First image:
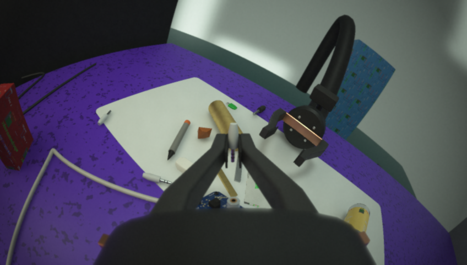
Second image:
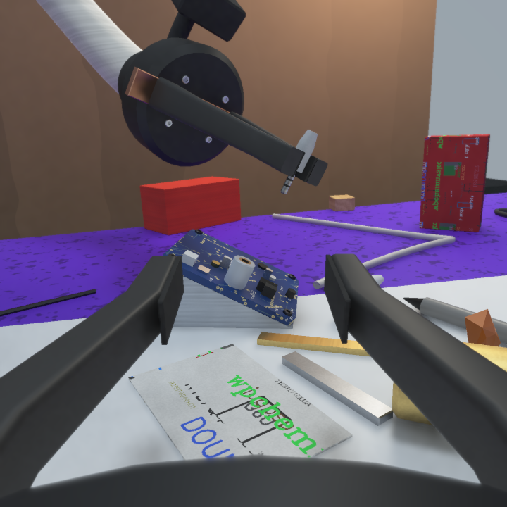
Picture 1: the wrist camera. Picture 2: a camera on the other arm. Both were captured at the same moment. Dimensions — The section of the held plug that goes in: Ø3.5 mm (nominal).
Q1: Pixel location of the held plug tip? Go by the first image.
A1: (232, 161)
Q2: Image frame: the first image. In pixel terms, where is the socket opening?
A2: (233, 200)
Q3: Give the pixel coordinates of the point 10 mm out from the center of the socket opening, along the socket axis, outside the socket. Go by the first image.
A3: (233, 192)
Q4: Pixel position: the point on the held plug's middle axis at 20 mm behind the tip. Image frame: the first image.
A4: (233, 140)
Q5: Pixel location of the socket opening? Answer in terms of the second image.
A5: (245, 260)
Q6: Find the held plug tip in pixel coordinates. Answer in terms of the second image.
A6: (282, 193)
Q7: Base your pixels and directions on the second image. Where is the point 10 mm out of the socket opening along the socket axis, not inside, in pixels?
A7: (252, 245)
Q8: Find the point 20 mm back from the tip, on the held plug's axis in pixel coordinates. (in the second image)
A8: (299, 158)
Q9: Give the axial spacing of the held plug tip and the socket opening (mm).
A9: 43.2
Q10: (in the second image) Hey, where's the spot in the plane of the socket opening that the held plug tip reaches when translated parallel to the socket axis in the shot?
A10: (249, 262)
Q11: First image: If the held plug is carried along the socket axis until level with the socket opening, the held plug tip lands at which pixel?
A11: (231, 199)
